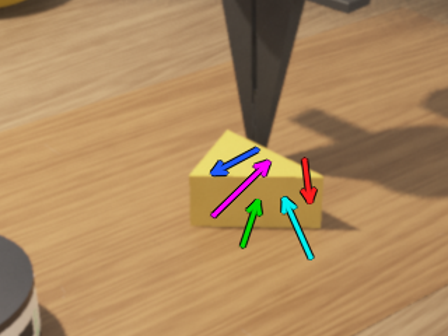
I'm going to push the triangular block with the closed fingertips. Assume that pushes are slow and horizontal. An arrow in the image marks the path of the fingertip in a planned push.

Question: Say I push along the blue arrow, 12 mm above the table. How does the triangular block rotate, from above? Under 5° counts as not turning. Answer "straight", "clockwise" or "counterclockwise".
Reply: counterclockwise
